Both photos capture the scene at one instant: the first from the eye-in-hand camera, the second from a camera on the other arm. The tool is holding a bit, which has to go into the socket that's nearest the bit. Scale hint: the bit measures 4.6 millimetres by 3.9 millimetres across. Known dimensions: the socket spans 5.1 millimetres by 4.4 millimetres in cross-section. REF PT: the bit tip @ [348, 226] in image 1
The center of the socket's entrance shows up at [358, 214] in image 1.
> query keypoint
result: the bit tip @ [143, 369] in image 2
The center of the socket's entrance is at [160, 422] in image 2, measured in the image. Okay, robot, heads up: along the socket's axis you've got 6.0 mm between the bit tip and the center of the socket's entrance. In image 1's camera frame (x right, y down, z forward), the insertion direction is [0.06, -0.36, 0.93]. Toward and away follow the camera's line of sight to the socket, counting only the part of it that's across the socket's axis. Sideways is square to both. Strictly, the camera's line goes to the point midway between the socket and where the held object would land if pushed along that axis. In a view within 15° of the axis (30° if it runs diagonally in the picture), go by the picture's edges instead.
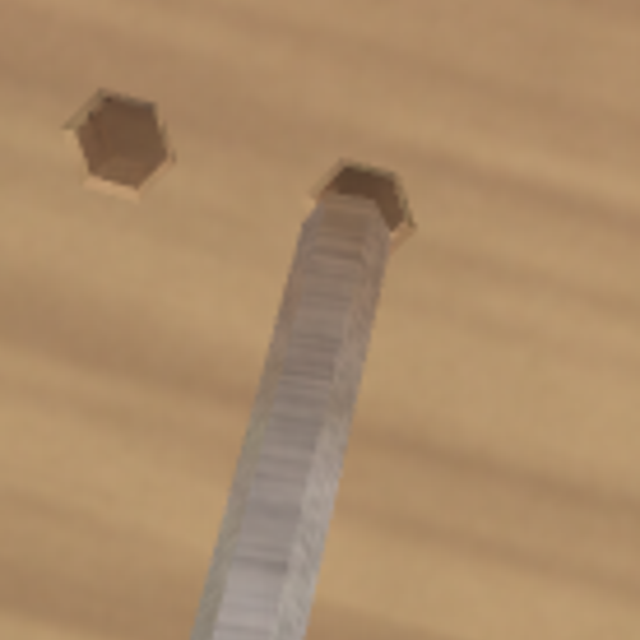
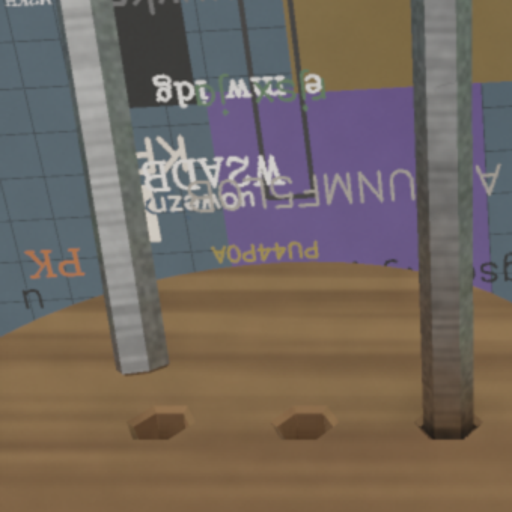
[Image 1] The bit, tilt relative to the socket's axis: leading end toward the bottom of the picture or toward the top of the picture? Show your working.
Leading end at [348, 226]
30 mm back along its center line: [256, 601]
If it were straight, that would be at [211, 414]
The difference has a component of 198.3 px toward the bottom of the picture
At about 22.86 px/mm, that's 198.3 / 22.86 = 8.7 mm
Its tail end leans asin(8.7 / 30) = 17° that way, so its leading end points toward the top of the picture
Answer: Up
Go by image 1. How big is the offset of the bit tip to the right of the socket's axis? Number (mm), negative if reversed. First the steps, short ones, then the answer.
Leading end at [348, 226], socket at [358, 214]
Gap along the axis ≈ 6.0 mm
Pushed straight in, it lands at [369, 198]
Its miss has a component of 11.5 px right
Scale that way ≈ 18.89 px/mm
Offset = 11.5 / 18.89 = 0.6 mm
Answer: 0.6
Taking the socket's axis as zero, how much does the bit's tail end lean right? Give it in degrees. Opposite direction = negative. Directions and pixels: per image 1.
2
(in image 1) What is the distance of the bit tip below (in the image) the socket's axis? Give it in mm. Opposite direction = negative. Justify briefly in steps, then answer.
Leading end at [348, 226], socket at [358, 214]
Gap along the axis ≈ 6.0 mm
Pushed straight in, it lands at [369, 198]
Its miss has a component of 16.5 px toward the top of the picture
Scale that way ≈ 18.64 px/mm
Offset = 16.5 / 18.64 = 0.9 mm
Answer: -0.9
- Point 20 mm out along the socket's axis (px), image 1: [279, 322]
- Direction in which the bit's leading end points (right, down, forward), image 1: [0.02, -0.62, 0.79]
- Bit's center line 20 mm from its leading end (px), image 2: [105, 137]
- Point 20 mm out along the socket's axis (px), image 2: [126, 213]
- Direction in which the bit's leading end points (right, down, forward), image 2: [0.11, 0.99, 0.12]
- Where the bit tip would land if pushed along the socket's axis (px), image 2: [153, 428]
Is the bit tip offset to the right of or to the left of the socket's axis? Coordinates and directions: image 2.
Left
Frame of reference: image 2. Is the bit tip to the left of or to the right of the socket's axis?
Left
